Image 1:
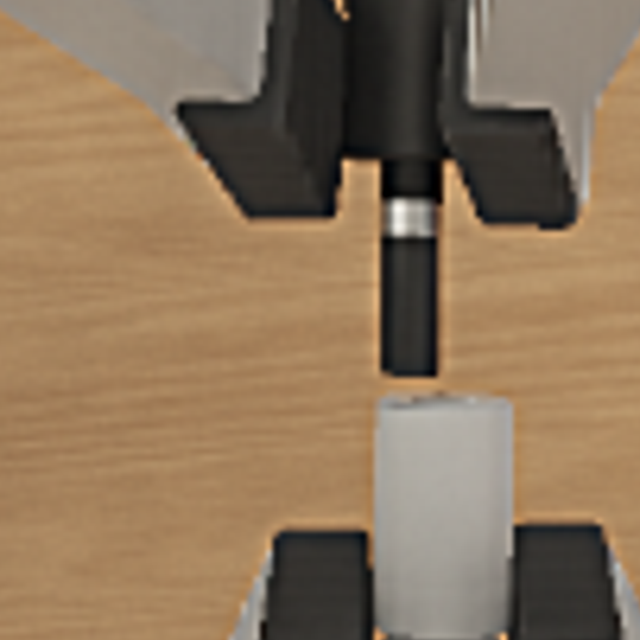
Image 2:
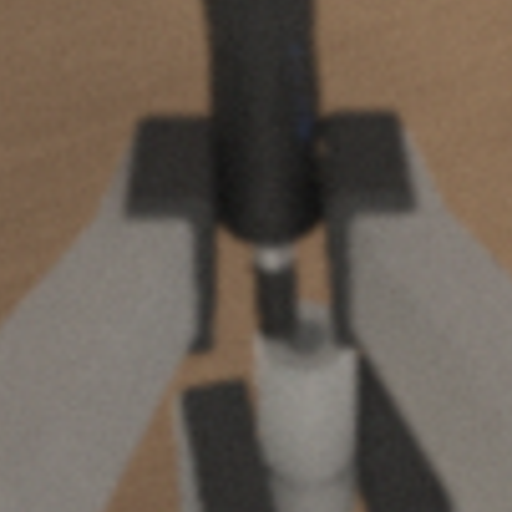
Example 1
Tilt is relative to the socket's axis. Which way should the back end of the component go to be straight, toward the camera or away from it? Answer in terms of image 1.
Toward the camera, by 3°.
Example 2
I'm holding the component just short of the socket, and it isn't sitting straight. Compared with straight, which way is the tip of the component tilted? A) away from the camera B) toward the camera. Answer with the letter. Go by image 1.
B
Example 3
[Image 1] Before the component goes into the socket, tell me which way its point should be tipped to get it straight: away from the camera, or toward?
Away
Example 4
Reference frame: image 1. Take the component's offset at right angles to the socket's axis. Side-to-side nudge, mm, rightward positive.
2.3 mm
